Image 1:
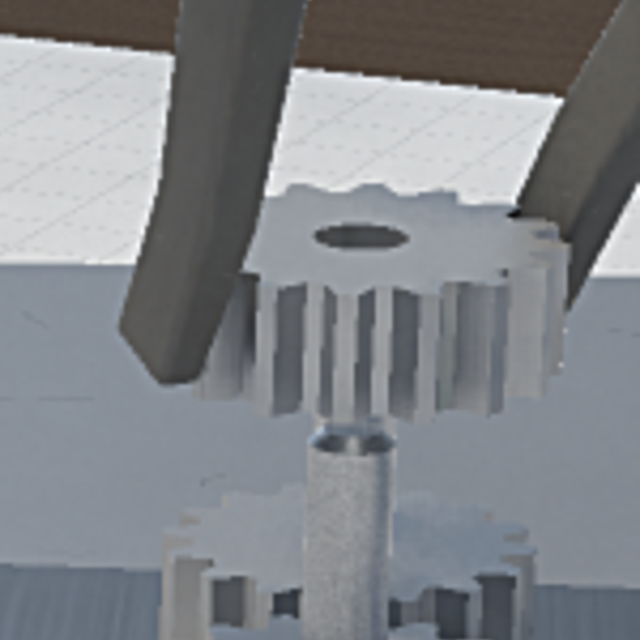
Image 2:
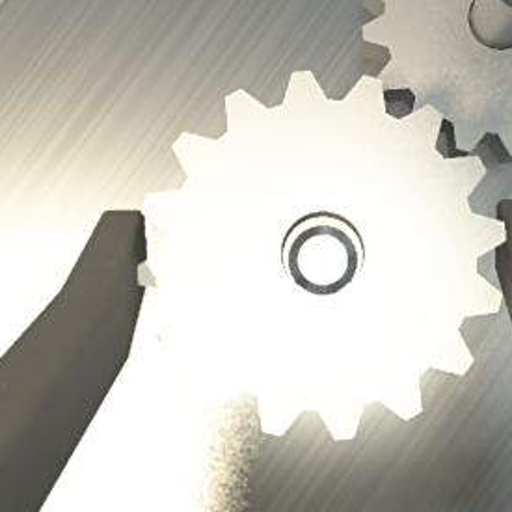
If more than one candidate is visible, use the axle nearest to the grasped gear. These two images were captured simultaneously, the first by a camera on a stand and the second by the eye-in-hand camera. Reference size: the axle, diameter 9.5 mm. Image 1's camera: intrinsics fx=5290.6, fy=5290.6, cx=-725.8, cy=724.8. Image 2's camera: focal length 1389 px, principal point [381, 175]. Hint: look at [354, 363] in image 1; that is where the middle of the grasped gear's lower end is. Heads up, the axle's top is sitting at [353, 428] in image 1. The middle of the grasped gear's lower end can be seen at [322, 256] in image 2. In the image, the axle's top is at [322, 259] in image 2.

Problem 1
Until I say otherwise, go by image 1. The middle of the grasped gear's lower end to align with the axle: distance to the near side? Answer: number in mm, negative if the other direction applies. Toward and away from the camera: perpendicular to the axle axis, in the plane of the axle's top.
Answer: 0.2
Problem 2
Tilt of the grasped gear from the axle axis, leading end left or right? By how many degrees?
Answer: 0.2 degrees left
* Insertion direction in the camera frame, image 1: [0.03, 0.93, 0.36]
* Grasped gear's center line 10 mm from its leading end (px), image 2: [322, 254]
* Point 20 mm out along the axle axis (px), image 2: [322, 254]
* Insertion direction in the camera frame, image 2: [-0.04, 0.09, 0.99]
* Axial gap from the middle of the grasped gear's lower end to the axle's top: 7.4 mm
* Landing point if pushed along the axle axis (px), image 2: [322, 258]
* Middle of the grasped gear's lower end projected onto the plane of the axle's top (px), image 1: [351, 428]
